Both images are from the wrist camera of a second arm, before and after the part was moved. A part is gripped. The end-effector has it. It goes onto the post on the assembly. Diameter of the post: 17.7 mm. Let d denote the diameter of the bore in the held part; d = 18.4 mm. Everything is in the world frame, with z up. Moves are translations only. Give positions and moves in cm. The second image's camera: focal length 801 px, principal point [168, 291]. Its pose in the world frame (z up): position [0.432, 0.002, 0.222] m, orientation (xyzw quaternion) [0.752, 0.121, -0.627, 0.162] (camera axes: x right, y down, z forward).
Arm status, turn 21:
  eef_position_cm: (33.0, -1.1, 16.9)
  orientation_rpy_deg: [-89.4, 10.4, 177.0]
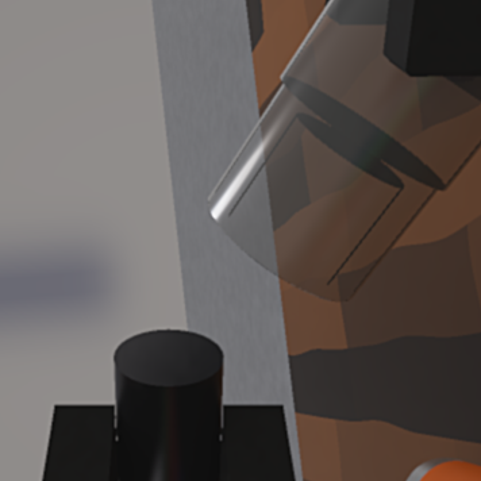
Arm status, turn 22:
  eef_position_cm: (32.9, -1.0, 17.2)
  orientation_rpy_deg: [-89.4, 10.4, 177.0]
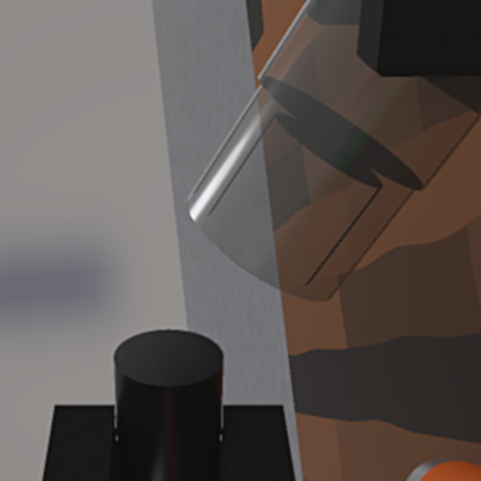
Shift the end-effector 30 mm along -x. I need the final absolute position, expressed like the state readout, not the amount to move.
(29.9, -1.0, 17.2)

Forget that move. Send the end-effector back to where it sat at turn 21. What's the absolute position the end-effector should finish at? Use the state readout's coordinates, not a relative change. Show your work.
Now at (32.9, -1.0, 17.2)
Move by (0.1, -0.1, -0.3)
x: 32.9 + 0.1 = 33.0
y: -1.0 - 0.1 = -1.1
z: 17.2 - 0.3 = 16.9
Final answer: (33.0, -1.1, 16.9)
